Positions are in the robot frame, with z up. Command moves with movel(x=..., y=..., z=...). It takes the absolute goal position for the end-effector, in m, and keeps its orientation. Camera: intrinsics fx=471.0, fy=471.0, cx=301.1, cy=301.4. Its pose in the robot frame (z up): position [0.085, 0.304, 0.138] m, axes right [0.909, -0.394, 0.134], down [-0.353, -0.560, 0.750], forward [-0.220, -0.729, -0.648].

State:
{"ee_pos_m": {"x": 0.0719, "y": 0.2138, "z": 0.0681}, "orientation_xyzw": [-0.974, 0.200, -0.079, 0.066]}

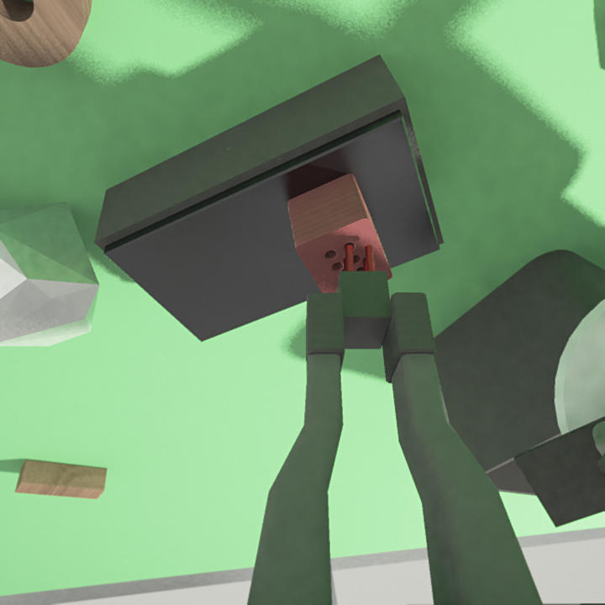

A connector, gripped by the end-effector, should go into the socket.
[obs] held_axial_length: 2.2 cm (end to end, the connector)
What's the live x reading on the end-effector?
0.0719

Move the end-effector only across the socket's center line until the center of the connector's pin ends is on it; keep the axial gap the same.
movel(x=0.0688, y=0.2122, z=0.0681)
